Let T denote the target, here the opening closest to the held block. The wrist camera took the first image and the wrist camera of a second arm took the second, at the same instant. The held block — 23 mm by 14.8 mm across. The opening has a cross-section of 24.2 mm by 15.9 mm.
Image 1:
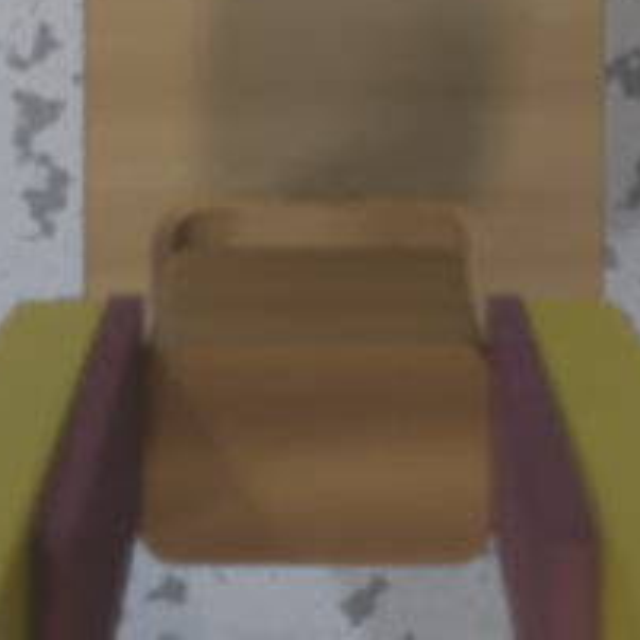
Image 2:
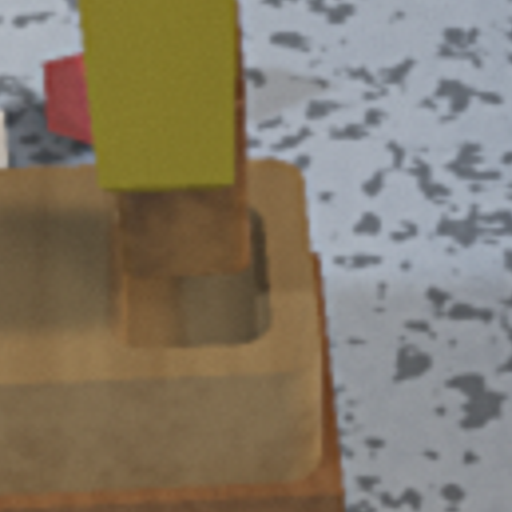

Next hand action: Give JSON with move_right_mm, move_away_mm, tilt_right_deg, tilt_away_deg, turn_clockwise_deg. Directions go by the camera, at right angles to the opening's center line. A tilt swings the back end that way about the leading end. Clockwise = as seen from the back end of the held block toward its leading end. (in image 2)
{"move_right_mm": 0.3, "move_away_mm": 0.5, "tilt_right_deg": 0, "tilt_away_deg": 0, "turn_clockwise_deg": 0}
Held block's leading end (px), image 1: (315, 343)
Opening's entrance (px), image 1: (321, 311)
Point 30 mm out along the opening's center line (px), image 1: (321, 445)
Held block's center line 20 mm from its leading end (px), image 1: (315, 436)
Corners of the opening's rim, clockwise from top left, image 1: (170, 212), (471, 212), (471, 411), (170, 410)
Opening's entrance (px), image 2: (188, 273)
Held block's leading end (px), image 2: (184, 215)
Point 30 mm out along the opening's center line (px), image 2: (179, 63)
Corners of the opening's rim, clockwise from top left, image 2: (122, 214), (250, 209), (259, 335), (123, 341)
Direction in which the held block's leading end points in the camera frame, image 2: [0.00, 0.75, 0.67]
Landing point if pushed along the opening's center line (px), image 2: (186, 275)
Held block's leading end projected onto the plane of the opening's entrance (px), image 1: (315, 308)
